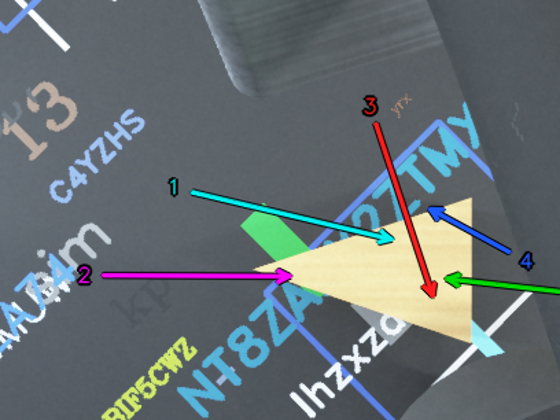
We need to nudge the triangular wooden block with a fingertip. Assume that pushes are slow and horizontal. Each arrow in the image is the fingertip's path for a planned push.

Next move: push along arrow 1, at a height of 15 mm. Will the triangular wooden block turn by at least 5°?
No
